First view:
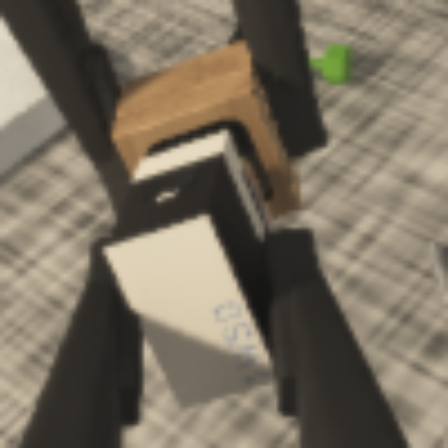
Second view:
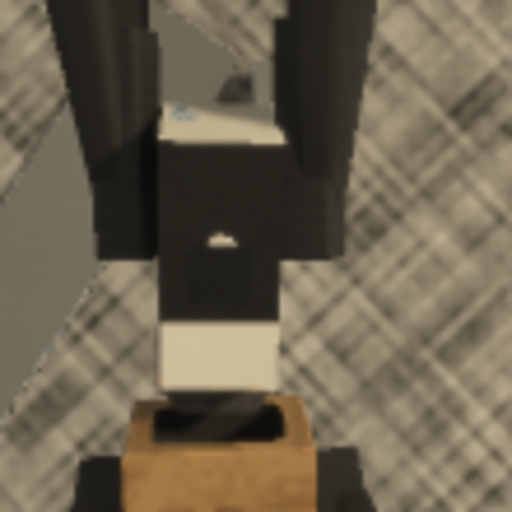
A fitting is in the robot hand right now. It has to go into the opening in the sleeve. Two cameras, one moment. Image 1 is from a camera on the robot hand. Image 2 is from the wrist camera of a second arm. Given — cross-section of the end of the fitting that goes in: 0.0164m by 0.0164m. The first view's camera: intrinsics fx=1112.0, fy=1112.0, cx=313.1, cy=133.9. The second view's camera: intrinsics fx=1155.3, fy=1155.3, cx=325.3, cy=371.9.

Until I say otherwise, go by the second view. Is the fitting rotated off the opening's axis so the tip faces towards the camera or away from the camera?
away
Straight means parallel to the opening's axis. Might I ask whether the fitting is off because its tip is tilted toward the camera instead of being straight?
No
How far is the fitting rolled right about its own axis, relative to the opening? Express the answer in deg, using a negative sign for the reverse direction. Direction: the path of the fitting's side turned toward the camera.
1
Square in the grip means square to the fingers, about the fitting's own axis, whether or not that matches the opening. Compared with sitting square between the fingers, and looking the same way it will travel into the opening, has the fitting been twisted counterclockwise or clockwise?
counterclockwise
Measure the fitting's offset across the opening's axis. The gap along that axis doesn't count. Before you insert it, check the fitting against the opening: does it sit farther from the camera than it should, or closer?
Farther
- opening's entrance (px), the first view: (209, 175)
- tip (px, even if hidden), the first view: (219, 201)
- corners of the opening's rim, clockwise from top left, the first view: (138, 148), (240, 112), (279, 201), (180, 235)
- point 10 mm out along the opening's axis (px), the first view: (209, 204)
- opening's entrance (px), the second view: (218, 422)
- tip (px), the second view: (215, 395)
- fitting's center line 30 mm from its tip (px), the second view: (219, 187)
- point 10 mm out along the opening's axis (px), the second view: (216, 353)
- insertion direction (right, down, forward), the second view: [0.01, 0.96, 0.26]
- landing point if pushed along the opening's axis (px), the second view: (216, 414)
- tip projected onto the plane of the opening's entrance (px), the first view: (219, 192)
